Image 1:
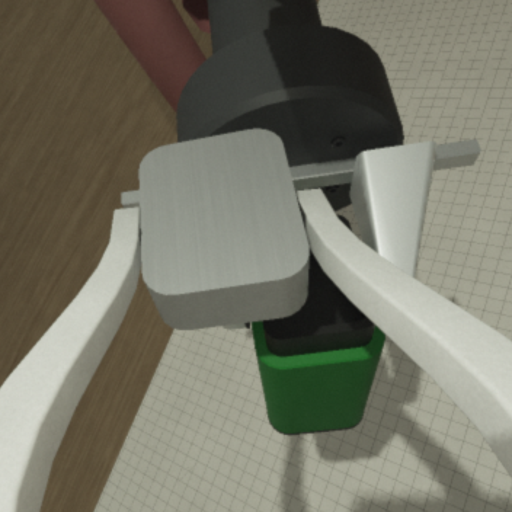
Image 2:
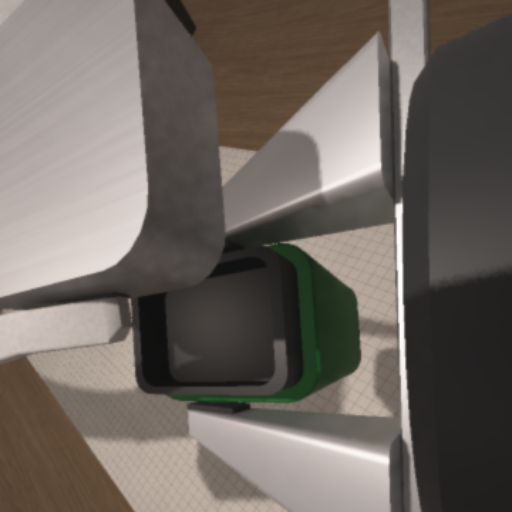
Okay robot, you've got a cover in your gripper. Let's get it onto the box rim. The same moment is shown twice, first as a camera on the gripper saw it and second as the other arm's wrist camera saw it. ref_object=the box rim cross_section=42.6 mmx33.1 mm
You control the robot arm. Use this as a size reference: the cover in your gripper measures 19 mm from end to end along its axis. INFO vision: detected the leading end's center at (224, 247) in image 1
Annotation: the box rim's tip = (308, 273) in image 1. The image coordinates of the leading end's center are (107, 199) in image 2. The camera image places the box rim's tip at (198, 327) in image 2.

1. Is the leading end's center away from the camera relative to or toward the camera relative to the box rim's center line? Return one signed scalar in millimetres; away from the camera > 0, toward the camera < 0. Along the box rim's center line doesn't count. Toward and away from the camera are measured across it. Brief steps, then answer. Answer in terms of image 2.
Image 2: leading end at (107, 199), box rim at (198, 327)
Image 1: leading end at (224, 247), box rim at (308, 273)
Let g be the gap along the axis, d the offset away from image 2's camera, and s the offset downward in image 2
s ≈ -21.0 mm
In image 2 it looks 18.7 mm out along the axis: 0.52 g + 0.83 d + 0.2 s = 18.7
In image 1 it looks 6.8 mm out along the axis: 0.52 g - 0.84 d - 0.15 s = 6.8
Solving: g = 25.6 mm, d = 11.5 mm
Answer: 11.5
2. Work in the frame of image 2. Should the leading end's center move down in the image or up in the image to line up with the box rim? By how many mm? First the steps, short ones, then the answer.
Leading end at (107, 199), box rim at (198, 327)
Gap along the axis ≈ 25.7 mm
Pushed straight on, it lands at (182, 234)
Its miss has a component of 85.9 px up in the image
Scale that way ≈ 4.09 px/mm
Offset = 85.9 / 4.09 = 21.0 mm
Answer: down, 21.0 mm
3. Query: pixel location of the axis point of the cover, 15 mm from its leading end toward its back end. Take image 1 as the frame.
(217, 213)
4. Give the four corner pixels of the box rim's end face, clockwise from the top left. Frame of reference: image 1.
(247, 228), (346, 211), (381, 326), (266, 341)
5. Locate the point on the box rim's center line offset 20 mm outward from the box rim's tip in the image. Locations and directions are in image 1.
(308, 236)
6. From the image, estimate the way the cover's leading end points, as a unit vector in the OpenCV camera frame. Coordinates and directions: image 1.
[0.20, 0.55, 0.81]
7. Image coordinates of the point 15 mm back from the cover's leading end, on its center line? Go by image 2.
(35, 168)
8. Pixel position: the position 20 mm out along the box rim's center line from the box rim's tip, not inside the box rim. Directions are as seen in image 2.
(146, 324)
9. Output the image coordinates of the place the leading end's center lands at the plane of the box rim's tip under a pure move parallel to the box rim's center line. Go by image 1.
(234, 292)
